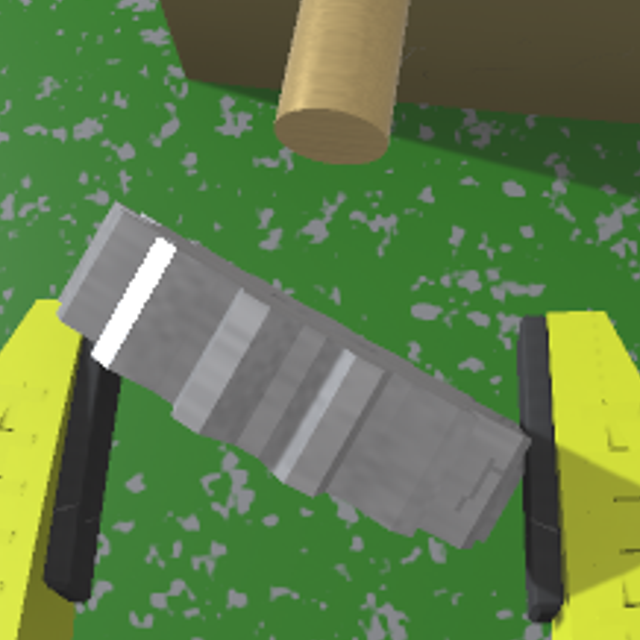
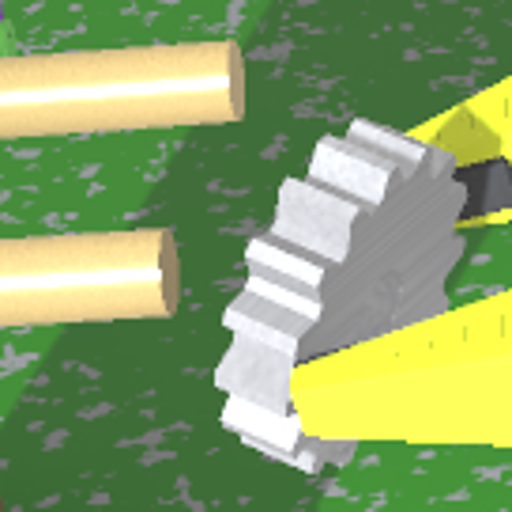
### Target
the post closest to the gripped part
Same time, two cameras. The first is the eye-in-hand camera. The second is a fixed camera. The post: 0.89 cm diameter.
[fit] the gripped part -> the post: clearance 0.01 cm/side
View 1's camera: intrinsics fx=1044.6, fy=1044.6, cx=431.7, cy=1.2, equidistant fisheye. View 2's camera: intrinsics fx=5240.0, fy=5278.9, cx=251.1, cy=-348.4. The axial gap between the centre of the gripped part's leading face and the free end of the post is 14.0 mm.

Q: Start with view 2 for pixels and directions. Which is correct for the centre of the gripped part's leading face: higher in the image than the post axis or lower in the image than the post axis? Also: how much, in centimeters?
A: 0.18 cm lower

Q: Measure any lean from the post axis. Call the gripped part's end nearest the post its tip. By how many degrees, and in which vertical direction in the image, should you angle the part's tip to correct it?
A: 25.0° down

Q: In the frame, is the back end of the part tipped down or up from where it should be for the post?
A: down

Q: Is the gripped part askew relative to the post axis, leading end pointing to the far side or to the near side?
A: Far side

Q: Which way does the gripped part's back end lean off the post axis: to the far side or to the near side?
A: Near side

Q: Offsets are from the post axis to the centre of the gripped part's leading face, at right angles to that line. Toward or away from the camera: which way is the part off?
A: Away from the camera

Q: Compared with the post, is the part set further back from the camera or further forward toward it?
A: Further back
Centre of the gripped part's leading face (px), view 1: x=326, y=324
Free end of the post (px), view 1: x=330, y=137
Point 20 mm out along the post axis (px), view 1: x=287, y=390
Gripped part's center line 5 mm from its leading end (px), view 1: x=292, y=383
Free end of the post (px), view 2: x=169, y=271
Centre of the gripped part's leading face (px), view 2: x=308, y=280
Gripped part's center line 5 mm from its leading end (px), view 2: x=349, y=298
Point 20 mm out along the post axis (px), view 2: x=359, y=259
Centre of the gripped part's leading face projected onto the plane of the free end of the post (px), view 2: x=176, y=289
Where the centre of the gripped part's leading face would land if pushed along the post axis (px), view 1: x=353, y=157

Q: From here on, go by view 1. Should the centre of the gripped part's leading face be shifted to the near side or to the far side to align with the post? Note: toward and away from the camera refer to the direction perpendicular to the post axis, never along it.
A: Near side
